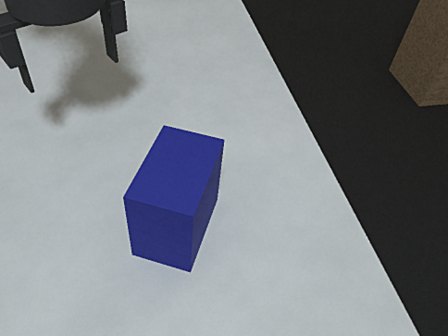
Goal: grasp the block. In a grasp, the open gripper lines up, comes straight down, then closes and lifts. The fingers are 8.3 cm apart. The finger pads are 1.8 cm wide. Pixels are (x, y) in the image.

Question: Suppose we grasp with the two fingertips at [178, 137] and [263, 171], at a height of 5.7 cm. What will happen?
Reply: It slips out as the fingers close.
